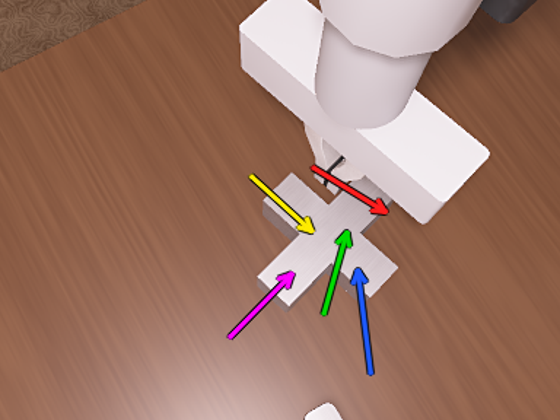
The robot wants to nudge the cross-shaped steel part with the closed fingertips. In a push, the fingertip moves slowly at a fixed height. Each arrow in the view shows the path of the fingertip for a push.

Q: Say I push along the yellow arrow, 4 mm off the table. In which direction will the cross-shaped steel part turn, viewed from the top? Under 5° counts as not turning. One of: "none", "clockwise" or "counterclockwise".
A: none
